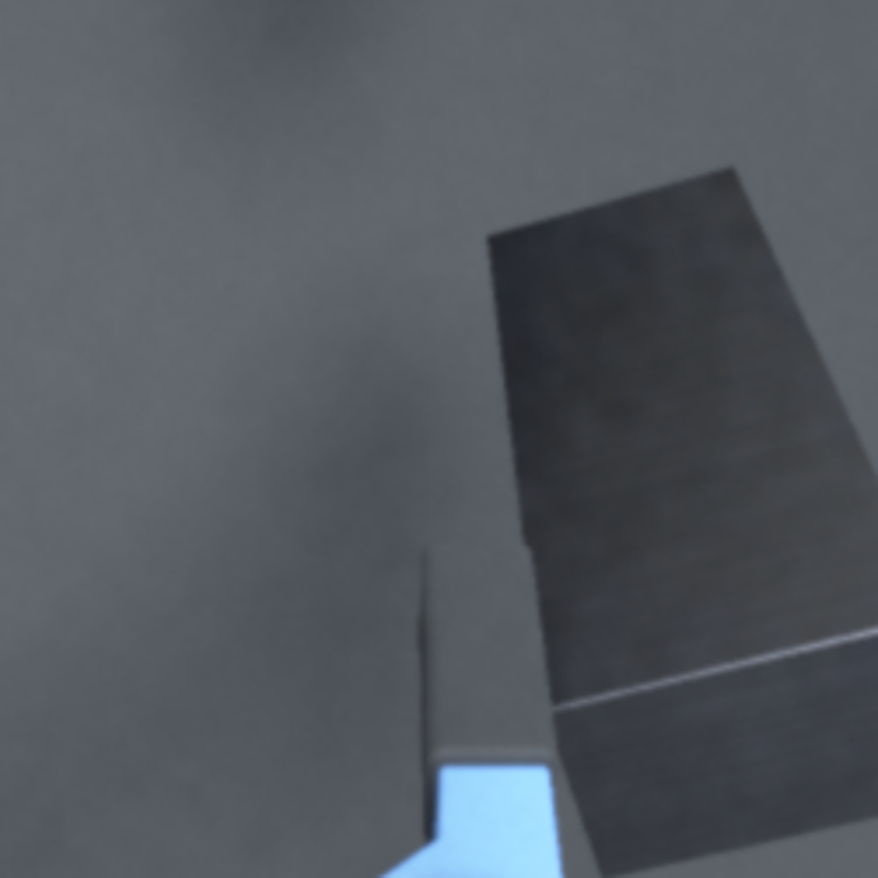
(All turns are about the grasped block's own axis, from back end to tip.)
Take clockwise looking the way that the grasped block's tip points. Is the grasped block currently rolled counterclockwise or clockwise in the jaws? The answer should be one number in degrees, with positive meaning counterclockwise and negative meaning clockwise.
17
